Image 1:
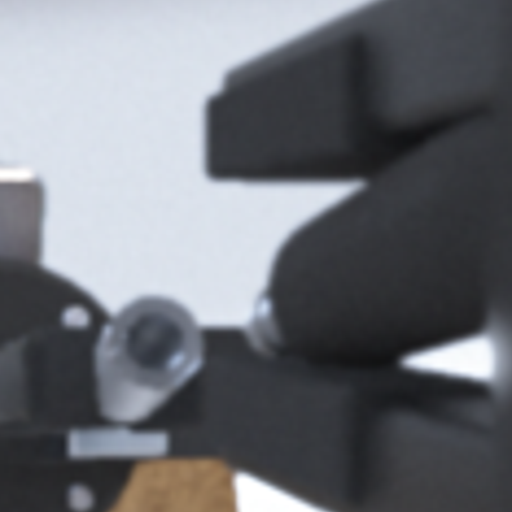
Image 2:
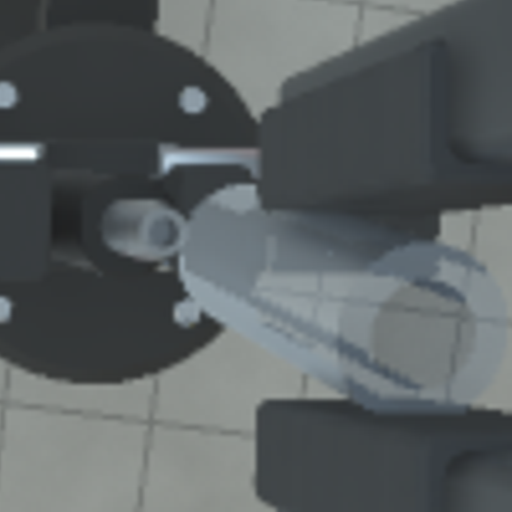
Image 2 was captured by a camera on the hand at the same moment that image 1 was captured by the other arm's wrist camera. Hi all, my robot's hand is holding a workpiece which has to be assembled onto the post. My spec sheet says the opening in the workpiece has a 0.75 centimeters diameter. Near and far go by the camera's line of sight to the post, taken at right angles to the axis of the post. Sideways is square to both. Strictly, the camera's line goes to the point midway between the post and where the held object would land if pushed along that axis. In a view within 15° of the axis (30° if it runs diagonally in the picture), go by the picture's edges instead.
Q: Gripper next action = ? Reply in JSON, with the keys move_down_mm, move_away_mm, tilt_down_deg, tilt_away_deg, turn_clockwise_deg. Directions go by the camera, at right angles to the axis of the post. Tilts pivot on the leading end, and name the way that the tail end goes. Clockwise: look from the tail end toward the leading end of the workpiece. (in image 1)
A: {"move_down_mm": 4.2, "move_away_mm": -2.0, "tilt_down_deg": -4, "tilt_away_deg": -3, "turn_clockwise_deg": 0}
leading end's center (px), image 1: (155, 341)
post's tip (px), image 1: (274, 325)
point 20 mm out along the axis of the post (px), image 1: (222, 348)
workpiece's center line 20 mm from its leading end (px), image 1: (138, 363)
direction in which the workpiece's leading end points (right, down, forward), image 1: [0.17, -0.19, -0.97]
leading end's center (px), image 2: (246, 254)
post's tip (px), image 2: (163, 232)
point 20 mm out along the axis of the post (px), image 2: (204, 239)
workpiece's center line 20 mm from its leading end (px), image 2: (323, 289)
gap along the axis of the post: 54.3 mm
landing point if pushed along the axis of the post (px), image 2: (124, 232)
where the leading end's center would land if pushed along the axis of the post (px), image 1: (272, 276)
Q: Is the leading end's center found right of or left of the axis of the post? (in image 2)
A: left
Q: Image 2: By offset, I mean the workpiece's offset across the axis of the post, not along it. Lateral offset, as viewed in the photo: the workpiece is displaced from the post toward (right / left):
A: Left
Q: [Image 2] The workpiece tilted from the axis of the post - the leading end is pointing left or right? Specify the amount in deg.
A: 2 degrees left
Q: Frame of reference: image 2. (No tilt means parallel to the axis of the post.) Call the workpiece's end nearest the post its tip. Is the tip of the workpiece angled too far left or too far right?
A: Too far left
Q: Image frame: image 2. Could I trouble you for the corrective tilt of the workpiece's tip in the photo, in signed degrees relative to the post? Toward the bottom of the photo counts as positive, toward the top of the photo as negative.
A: +5°
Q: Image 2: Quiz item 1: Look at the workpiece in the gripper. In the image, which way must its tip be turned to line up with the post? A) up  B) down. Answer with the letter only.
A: B
